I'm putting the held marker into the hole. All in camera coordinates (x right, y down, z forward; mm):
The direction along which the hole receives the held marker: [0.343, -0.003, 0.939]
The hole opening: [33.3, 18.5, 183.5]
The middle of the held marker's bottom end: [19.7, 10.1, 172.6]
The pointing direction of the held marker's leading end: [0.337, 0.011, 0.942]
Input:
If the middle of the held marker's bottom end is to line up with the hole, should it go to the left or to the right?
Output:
Right
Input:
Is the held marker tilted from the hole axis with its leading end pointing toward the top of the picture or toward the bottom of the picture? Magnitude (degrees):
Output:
Down, 0.8 deg
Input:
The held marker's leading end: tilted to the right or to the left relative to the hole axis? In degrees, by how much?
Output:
Left, 0.4 deg
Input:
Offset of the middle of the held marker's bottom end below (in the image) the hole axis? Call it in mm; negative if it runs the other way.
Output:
-9
